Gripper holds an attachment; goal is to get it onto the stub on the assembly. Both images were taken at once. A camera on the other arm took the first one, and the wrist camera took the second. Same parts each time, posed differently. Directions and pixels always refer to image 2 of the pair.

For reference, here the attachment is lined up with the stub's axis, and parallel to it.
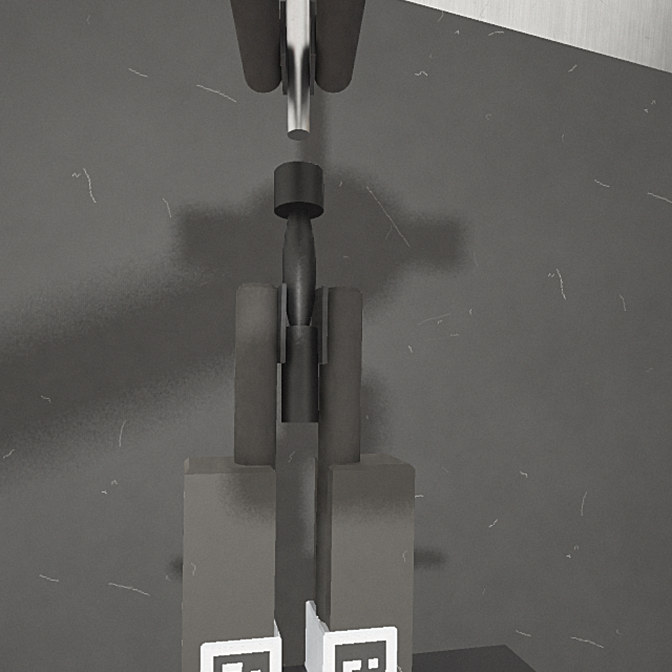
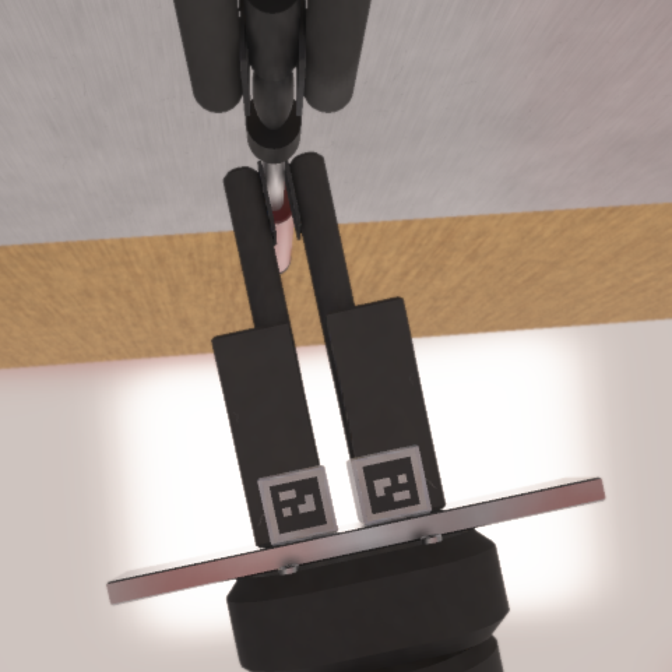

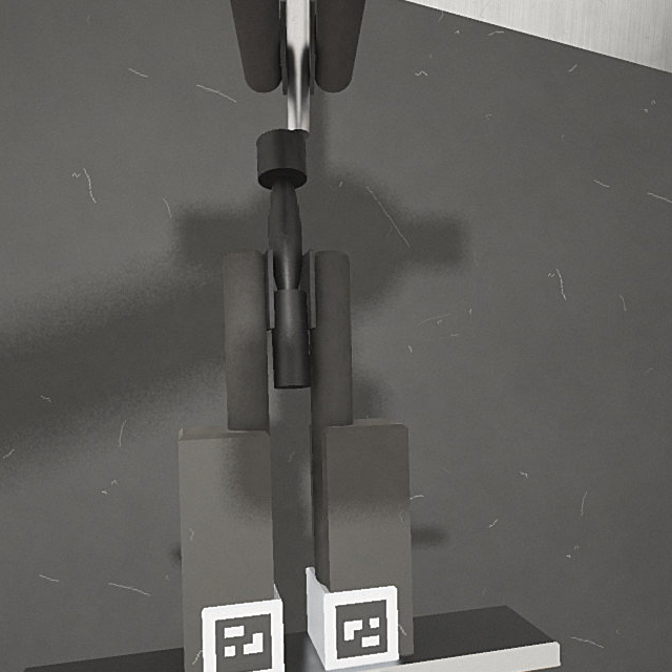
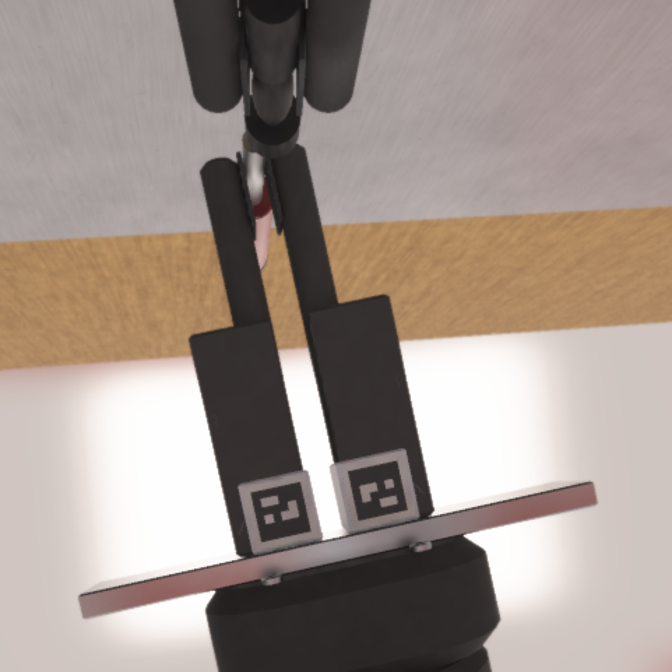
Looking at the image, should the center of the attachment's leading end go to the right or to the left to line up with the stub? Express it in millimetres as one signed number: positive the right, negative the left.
-4

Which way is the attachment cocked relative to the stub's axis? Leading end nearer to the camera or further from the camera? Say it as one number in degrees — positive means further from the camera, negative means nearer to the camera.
+3
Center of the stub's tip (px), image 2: (254, 140)
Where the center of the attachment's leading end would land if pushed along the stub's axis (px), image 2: (272, 132)
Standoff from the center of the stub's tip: 1 mm

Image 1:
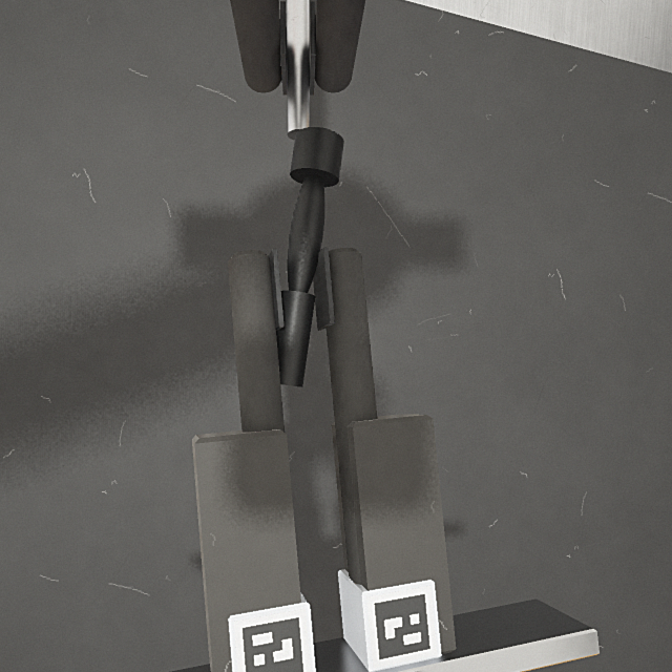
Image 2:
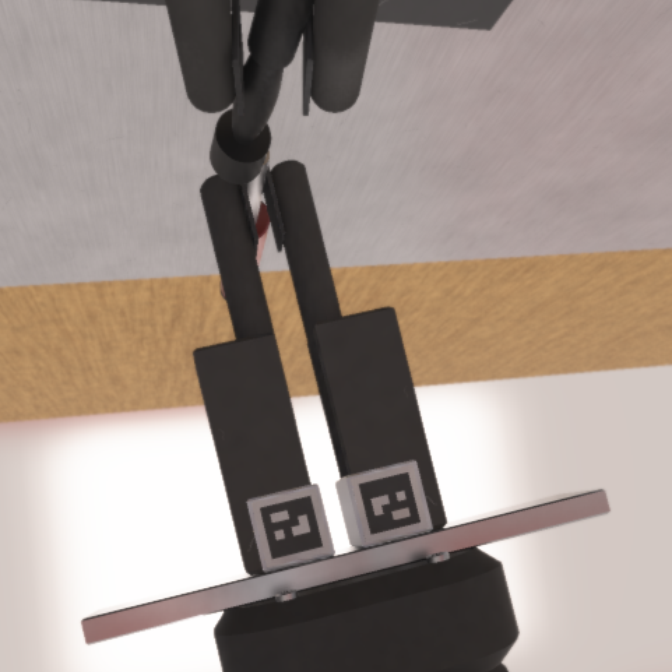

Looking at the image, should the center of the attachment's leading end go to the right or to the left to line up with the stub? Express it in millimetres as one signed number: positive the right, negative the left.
+5

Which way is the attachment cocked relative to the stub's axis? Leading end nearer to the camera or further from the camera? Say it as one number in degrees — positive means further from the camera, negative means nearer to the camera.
-7
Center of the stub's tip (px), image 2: (257, 154)
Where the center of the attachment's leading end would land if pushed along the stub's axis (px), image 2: (235, 160)
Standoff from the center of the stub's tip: 1 mm

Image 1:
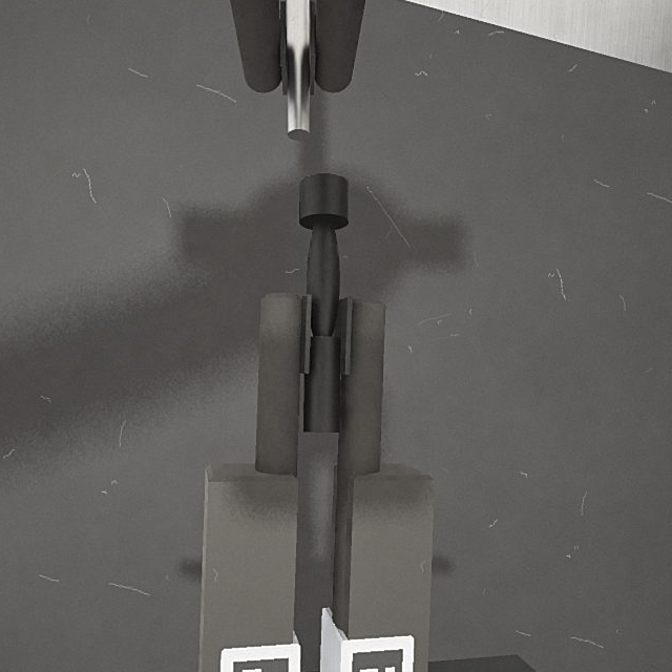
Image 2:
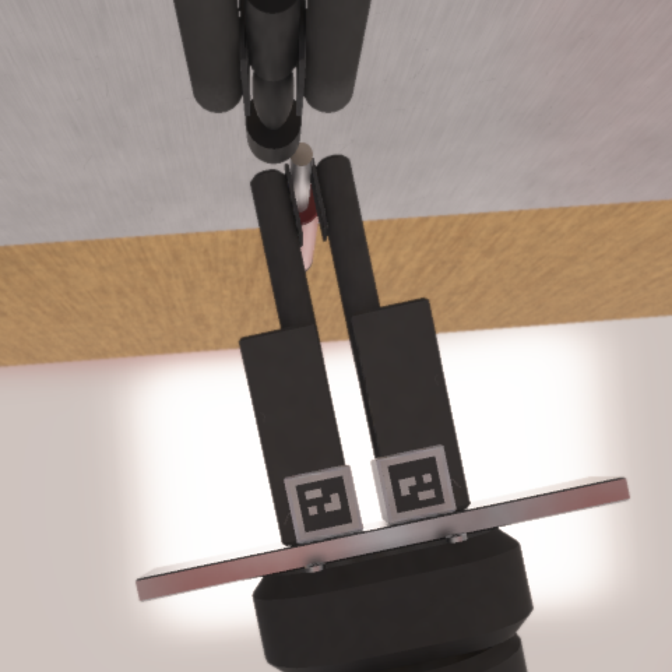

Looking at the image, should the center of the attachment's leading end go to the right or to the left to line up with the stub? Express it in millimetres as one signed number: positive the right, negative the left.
+6

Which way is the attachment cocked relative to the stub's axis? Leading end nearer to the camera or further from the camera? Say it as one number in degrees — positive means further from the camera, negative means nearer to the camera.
0
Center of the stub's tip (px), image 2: (301, 154)
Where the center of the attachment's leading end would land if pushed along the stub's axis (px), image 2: (274, 153)
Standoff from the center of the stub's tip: 11 mm

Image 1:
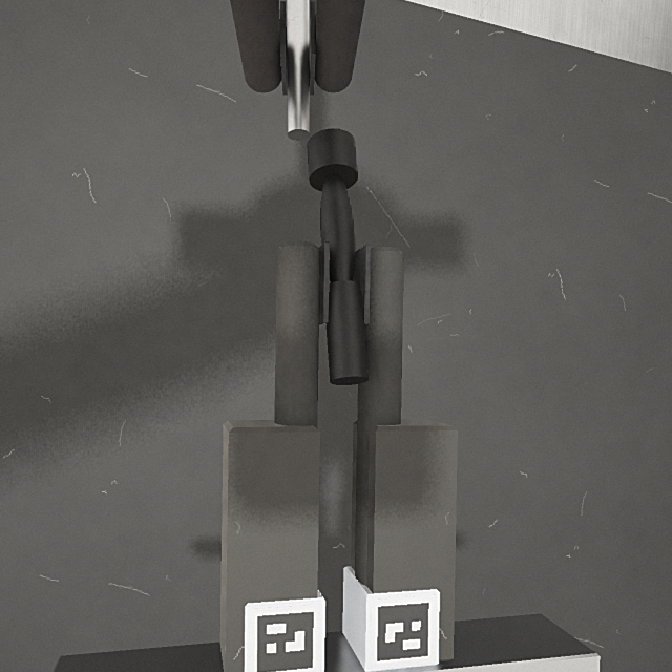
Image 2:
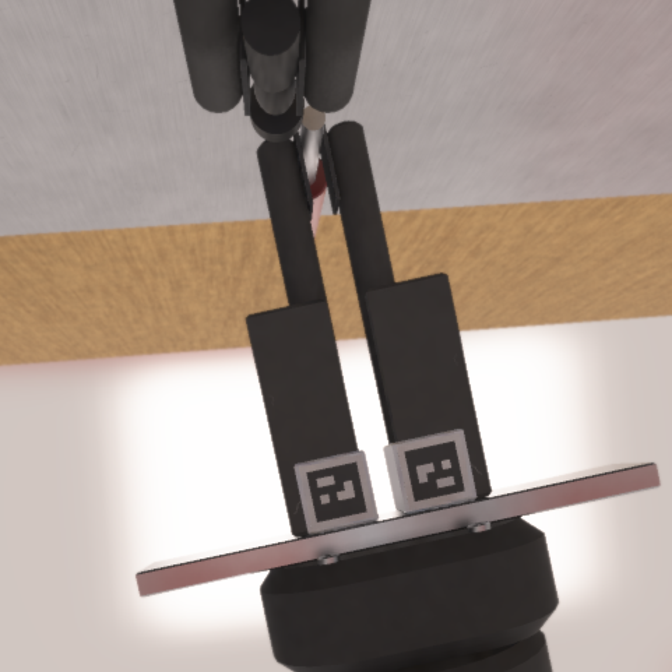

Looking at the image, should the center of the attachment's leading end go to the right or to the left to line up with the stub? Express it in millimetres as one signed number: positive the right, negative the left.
+8

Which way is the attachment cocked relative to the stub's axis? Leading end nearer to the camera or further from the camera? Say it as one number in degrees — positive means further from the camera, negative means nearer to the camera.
+9
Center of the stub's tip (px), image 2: (313, 117)
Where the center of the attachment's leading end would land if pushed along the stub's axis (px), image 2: (276, 115)
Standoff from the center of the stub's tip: 1 mm

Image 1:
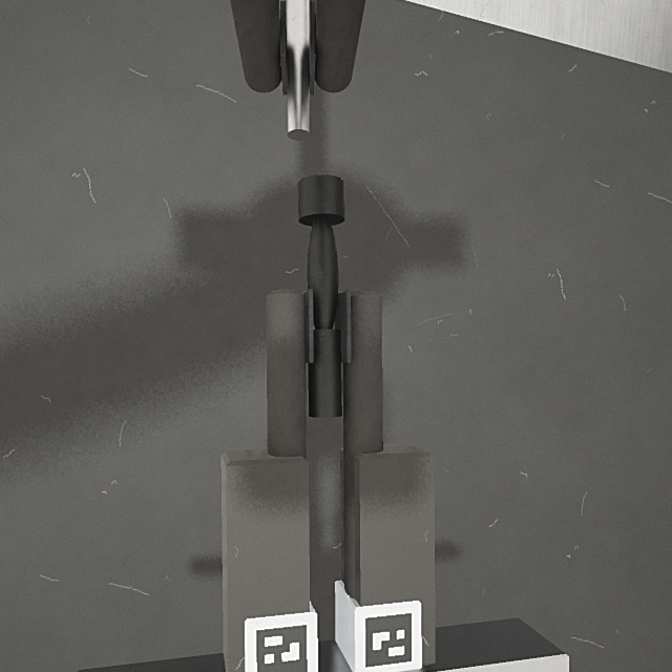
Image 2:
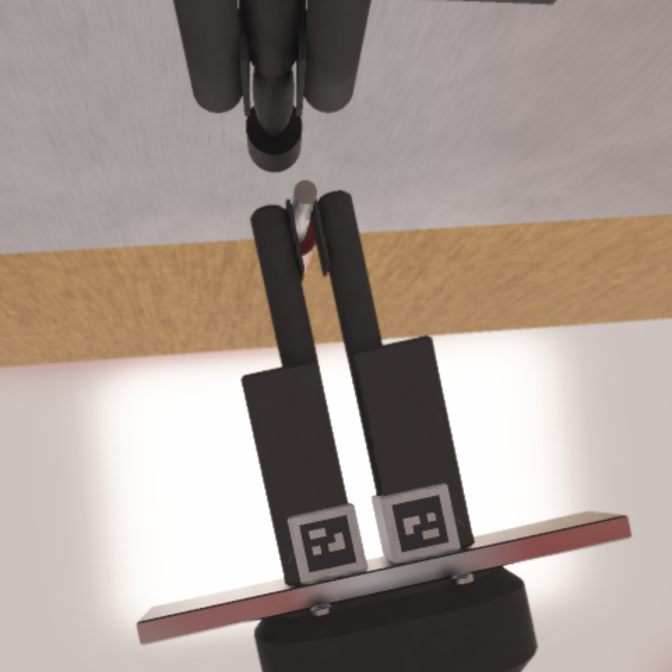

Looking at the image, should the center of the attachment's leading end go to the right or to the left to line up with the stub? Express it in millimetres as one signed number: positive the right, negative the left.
+8

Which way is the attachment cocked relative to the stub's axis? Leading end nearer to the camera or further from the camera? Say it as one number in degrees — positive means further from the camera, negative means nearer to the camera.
-4
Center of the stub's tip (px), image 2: (305, 192)
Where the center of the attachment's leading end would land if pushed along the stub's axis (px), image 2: (273, 157)
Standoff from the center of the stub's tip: 8 mm
